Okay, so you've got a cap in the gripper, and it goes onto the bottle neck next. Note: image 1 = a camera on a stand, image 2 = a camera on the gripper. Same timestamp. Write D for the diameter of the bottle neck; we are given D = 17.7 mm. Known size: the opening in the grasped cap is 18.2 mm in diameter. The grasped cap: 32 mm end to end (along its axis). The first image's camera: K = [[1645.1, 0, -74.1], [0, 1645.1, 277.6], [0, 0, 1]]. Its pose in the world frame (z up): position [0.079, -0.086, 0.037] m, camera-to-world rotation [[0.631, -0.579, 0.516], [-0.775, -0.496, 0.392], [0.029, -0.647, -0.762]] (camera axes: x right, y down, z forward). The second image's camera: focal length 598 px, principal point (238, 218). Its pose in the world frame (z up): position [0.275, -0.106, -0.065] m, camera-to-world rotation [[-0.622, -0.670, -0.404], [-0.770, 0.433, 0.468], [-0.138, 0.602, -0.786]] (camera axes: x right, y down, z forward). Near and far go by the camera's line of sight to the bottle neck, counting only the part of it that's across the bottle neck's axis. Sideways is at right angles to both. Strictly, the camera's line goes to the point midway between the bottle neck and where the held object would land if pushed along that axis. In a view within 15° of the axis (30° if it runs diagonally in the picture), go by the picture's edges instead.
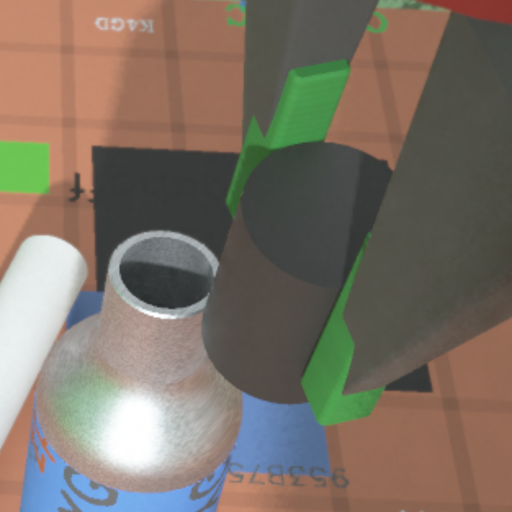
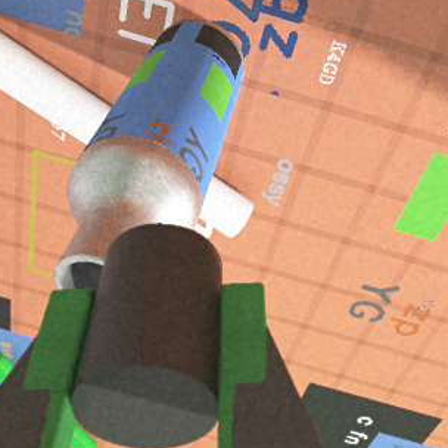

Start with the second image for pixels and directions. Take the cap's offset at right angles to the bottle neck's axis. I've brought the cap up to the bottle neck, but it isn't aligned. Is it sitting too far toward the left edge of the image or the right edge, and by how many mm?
The right edge, 11.8 mm
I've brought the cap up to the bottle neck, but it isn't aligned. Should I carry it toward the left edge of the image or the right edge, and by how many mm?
The left edge, 11.8 mm
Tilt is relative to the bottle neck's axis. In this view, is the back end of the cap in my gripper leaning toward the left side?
No
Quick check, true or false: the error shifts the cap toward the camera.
True
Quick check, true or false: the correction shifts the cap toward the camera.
False
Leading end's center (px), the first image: (279, 335)
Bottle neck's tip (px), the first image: (166, 272)
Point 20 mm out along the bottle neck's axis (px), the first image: (186, 181)
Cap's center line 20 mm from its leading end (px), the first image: (309, 262)
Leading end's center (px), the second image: (164, 266)
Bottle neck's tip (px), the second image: (92, 286)
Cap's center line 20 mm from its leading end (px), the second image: (153, 348)
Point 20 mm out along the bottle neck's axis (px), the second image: (57, 360)
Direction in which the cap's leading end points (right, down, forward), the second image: [-0.01, -0.64, 0.77]
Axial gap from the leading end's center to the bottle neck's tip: 3.6 mm
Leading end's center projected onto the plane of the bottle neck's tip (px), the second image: (168, 254)
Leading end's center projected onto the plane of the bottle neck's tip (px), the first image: (274, 350)
